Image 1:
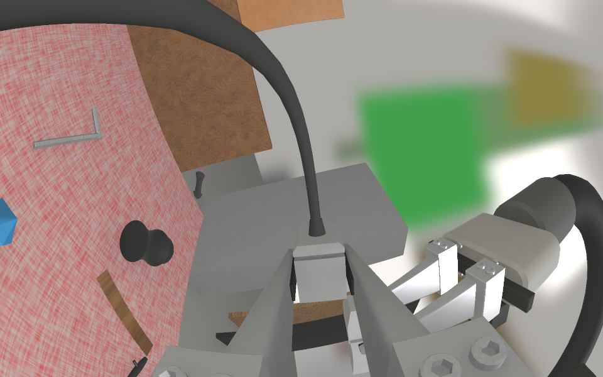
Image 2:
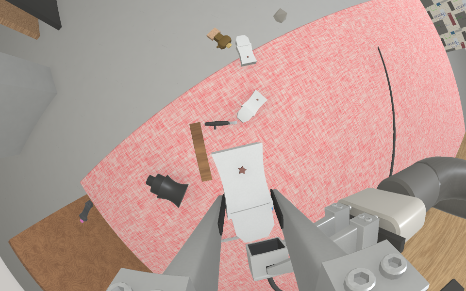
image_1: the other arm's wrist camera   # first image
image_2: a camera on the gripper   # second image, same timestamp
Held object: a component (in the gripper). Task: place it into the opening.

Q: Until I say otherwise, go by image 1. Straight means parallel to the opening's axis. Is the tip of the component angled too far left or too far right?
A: Too far left

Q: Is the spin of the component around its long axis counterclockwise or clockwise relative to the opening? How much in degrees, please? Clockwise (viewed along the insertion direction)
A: 0°

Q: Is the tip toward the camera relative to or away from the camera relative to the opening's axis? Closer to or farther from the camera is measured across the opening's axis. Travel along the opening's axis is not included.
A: away

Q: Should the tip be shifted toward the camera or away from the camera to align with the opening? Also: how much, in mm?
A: toward, 10 mm

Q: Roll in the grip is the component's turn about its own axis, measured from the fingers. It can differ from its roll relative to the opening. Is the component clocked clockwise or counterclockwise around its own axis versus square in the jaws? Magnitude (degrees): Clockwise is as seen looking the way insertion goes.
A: counterclockwise, 10°

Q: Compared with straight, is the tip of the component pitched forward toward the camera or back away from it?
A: The tip is pitched forward toward the camera.

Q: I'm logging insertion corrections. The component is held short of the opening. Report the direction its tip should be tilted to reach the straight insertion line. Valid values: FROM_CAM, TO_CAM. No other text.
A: FROM_CAM

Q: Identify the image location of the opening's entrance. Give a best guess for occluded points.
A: (321, 284)

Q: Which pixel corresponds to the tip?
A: (356, 301)

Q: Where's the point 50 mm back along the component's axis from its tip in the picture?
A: (360, 356)

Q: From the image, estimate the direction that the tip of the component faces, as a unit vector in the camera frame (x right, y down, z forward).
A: [-0.16, -0.96, -0.25]

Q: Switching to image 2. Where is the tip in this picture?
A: (255, 236)

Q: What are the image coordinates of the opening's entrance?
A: (265, 246)

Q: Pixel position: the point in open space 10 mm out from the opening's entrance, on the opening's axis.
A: (264, 234)

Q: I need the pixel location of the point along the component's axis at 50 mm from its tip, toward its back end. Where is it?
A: (236, 151)

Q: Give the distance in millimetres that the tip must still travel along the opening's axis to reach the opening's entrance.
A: 19 mm

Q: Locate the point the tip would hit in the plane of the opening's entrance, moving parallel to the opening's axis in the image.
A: (258, 262)

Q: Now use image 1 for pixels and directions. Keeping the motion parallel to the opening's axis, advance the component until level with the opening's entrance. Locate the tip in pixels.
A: (356, 270)
